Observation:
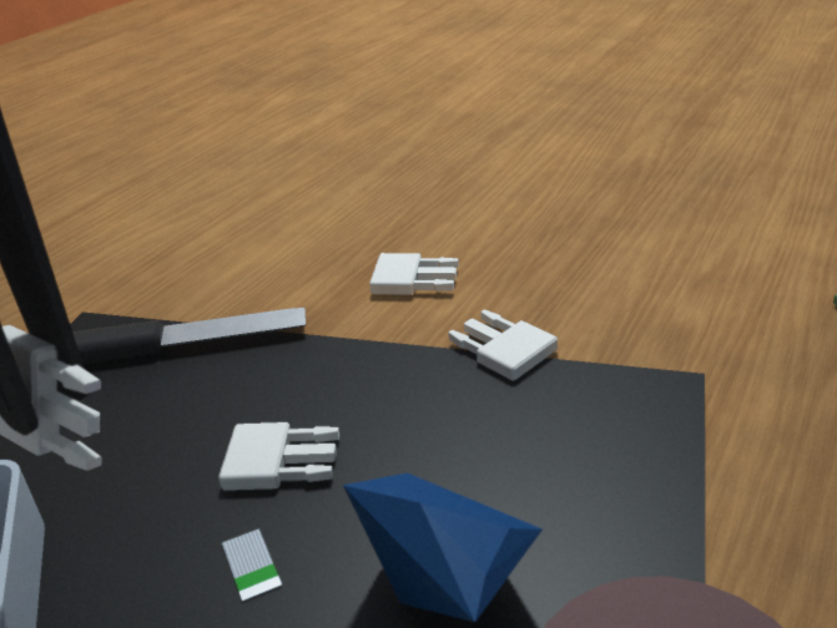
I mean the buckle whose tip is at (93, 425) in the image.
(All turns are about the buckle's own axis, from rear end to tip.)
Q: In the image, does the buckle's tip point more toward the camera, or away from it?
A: Toward
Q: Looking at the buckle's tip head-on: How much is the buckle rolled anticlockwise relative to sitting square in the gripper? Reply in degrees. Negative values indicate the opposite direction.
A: -18.1
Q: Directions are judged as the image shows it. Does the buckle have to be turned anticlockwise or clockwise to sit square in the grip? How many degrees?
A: 18.1° anticlockwise
